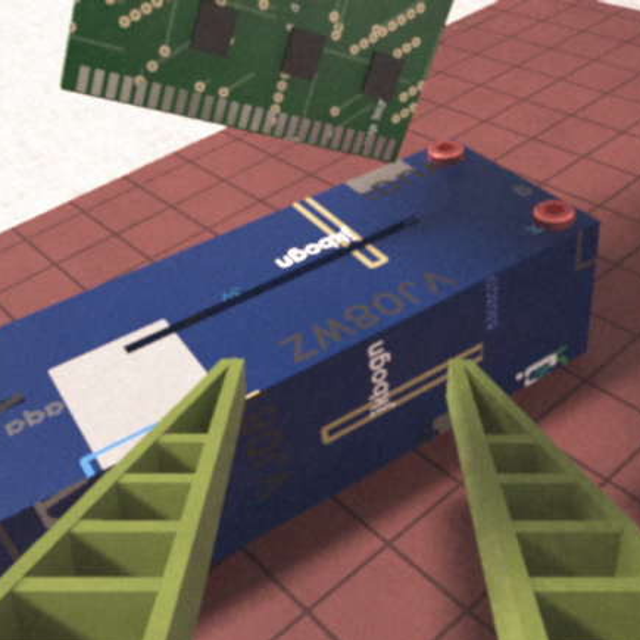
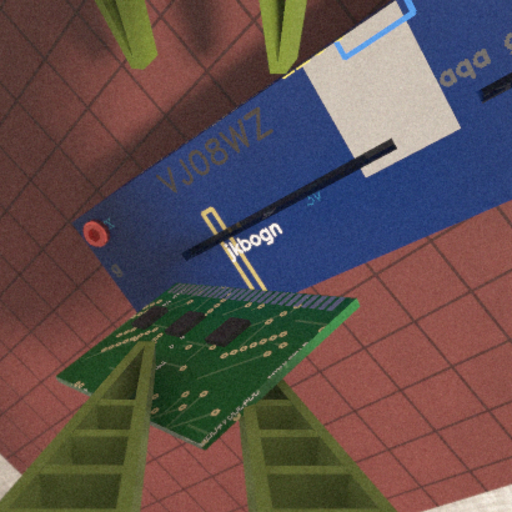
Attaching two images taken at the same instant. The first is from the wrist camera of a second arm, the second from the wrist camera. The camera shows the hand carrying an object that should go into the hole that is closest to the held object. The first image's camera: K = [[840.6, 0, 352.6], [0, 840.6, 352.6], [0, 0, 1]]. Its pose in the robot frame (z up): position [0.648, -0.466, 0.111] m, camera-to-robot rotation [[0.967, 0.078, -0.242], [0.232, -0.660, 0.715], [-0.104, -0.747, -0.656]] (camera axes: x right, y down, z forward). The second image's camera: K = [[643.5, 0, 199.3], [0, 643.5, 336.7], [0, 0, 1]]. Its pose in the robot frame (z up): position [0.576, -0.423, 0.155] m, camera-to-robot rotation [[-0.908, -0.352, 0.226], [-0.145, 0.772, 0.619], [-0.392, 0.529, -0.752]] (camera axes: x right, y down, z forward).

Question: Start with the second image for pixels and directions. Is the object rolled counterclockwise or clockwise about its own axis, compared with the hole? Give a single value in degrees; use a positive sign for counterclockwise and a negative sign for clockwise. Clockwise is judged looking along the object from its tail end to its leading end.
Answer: -10
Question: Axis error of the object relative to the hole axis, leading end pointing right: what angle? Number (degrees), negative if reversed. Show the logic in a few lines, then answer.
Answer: Leading end at (252, 291)
20 mm back along its center line: (177, 354)
If it were straight, that would be at (213, 348)
The difference has a component of 42.8 px left
At about 5.41 px/mm, that's 42.8 / 5.41 = 7.9 mm
Its tail end leans asin(7.9 / 20) = 23° that way, so its leading end points right
Answer: 23
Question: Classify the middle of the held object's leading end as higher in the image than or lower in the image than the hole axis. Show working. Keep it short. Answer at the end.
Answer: Leading end at (252, 291), hole at (276, 207)
Gap along the axis ≈ 23.6 mm
Pushed straight in, it lands at (287, 240)
Its miss has a component of 31.2 px down in the image
Scale that way ≈ 4.24 px/mm
Offset = 31.2 / 4.24 = 7.4 mm
Answer: lower
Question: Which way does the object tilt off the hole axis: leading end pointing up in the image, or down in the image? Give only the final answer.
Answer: up
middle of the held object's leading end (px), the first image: (243, 129)
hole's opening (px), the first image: (281, 280)
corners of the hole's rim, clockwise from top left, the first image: (122, 346), (412, 216), (420, 221), (127, 354)
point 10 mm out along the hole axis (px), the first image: (271, 229)
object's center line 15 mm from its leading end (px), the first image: (270, 31)
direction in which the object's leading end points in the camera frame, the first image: [-0.32, 0.84, 0.43]
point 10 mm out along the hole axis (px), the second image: (261, 225)
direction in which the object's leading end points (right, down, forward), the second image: [0.71, -0.59, 0.39]
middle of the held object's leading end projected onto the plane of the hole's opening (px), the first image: (269, 255)
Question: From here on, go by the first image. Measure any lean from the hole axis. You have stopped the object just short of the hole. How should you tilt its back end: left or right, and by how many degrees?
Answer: Left, 27°
